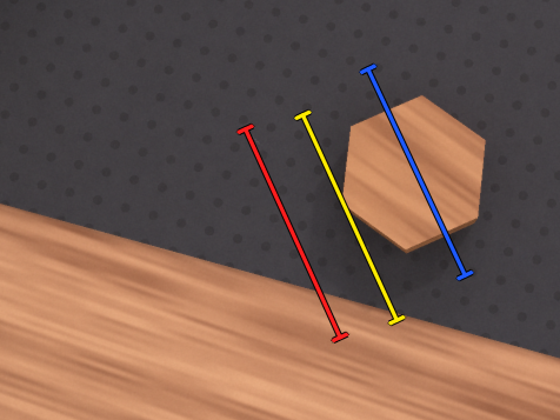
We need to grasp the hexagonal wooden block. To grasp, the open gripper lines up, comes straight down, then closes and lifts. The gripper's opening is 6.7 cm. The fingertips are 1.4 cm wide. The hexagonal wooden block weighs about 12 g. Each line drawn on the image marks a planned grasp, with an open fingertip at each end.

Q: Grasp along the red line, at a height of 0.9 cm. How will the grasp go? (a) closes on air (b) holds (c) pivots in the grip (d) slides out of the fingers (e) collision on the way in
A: a
